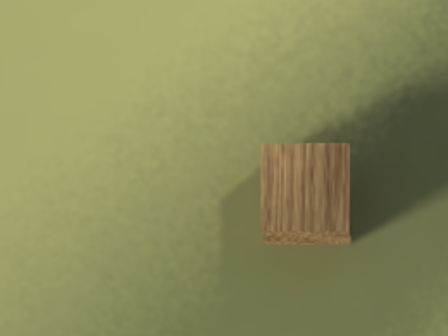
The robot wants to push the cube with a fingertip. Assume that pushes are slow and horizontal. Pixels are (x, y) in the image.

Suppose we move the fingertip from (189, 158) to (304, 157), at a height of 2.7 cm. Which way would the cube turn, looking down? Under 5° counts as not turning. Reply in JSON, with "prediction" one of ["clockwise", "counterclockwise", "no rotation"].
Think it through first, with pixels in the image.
In the image, it goes mostly right.
The center of mass is at (306, 195). Projected to the push's height, it's at (305, 191).
The push's line passes above the center of mass.
Pushing right, above the center of mass, turns it clockwise.
Answer: {"prediction": "clockwise"}
